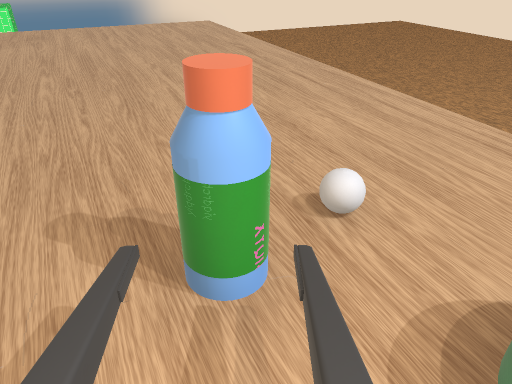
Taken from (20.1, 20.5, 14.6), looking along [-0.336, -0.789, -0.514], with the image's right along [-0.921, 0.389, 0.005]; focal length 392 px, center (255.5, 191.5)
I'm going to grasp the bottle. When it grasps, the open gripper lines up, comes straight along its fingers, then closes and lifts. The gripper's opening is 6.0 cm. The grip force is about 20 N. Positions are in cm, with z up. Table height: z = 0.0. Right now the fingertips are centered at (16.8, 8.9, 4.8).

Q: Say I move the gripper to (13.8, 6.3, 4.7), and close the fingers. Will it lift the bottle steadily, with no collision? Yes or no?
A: No

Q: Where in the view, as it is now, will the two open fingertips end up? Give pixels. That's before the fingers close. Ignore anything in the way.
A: (197, 203) and (325, 203)
